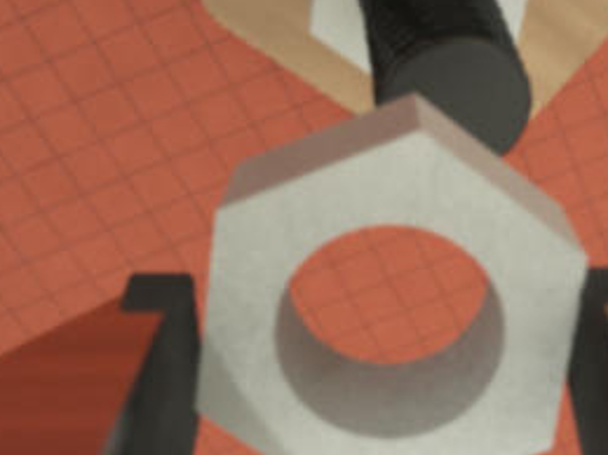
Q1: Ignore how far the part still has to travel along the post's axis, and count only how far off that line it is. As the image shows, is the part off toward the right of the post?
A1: No
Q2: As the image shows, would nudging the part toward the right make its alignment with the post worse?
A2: No
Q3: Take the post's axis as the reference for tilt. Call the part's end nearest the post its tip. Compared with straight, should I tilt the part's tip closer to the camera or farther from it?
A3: Closer to the camera.
